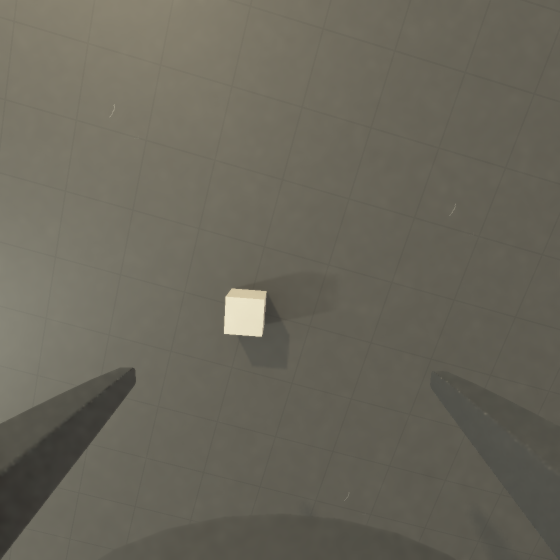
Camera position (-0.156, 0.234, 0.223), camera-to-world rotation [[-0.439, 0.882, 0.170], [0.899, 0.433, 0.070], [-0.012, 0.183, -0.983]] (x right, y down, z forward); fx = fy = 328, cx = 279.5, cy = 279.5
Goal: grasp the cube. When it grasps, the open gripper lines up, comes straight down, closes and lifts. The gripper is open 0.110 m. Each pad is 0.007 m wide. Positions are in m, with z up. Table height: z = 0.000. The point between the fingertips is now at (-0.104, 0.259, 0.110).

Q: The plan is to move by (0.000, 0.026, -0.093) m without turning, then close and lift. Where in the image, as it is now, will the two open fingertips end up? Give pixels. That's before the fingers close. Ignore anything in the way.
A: (234, 325) and (401, 327)

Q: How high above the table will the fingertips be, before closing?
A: 0.016 m

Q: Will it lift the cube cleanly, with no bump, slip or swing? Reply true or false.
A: false
